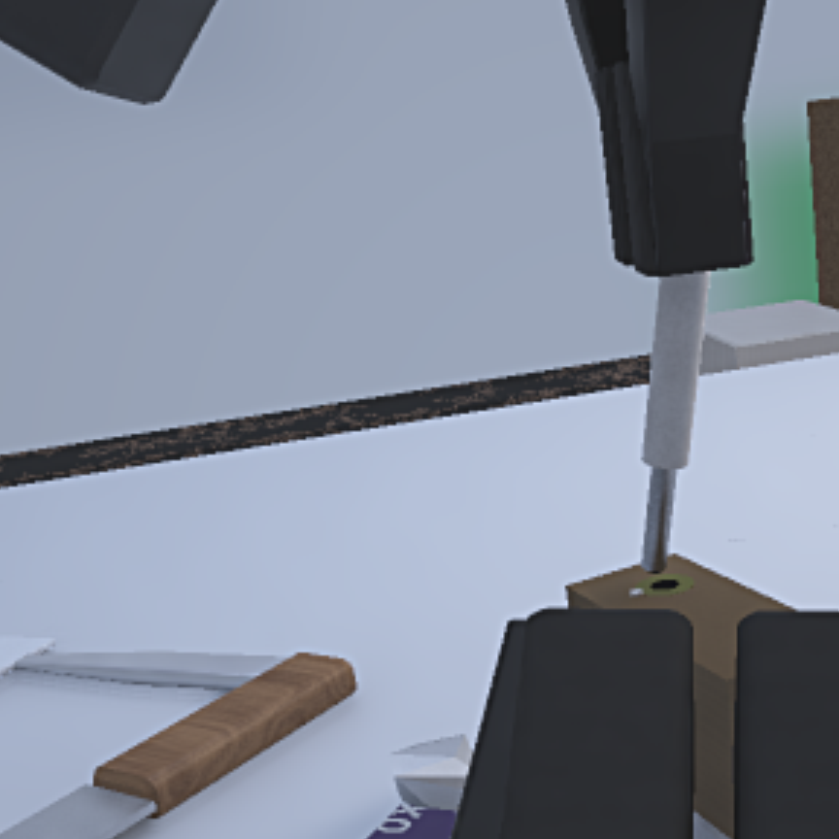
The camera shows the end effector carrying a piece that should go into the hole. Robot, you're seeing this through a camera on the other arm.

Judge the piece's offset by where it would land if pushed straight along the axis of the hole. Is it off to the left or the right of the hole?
left
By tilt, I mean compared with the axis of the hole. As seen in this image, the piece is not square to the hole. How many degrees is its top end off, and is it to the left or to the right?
11 degrees, to the right
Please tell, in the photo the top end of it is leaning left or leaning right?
right
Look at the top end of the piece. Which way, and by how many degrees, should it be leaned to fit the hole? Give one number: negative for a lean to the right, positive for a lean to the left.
+11°
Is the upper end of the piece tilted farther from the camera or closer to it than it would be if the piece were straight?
closer
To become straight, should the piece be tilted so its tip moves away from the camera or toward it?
It should be tilted so its tip moves toward the camera.
